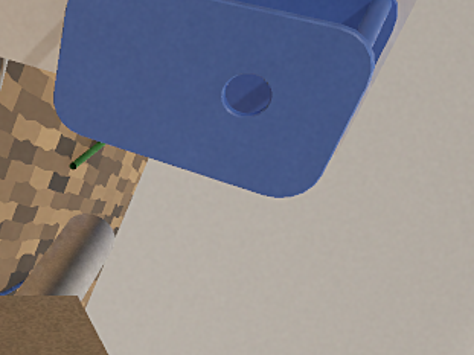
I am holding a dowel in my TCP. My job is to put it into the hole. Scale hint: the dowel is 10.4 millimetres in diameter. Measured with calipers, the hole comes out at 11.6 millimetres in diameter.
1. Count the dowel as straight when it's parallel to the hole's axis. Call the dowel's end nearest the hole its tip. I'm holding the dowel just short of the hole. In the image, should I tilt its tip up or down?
Up

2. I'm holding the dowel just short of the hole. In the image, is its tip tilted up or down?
Down

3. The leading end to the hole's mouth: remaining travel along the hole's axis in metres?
0.0783 m

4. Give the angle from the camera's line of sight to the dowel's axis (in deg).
36

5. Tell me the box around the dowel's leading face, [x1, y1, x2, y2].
[64, 213, 115, 259]

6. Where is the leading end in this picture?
[89, 236]

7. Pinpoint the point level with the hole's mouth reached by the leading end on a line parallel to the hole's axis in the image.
[213, 75]

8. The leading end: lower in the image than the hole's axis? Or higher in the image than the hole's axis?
higher

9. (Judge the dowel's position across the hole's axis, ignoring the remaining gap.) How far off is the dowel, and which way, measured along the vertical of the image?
2.9 mm toward the top

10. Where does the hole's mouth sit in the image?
[246, 96]

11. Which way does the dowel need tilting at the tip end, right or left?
Right

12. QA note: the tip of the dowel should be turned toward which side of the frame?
Right
